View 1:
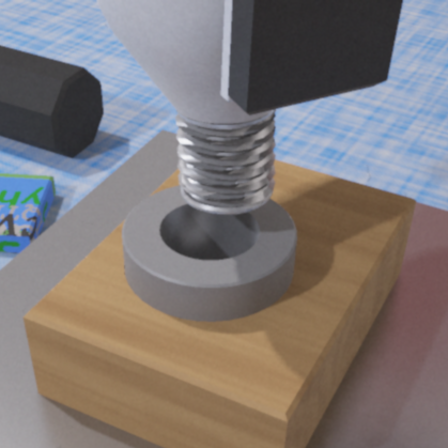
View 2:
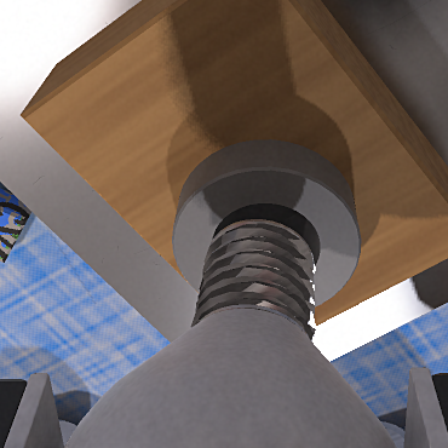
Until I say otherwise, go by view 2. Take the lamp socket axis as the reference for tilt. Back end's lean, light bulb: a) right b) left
b
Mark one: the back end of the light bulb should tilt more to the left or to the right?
right
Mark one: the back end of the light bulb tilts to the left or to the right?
left
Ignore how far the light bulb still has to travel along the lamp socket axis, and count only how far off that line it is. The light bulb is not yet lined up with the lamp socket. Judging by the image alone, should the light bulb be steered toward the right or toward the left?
Toward the right
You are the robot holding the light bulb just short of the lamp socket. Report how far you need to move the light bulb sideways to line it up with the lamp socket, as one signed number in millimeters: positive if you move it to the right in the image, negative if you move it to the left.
+1 mm
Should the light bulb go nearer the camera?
No
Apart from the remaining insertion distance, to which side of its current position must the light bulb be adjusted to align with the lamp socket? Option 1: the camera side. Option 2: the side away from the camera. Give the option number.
2
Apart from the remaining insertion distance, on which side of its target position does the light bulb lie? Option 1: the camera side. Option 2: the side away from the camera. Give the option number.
1
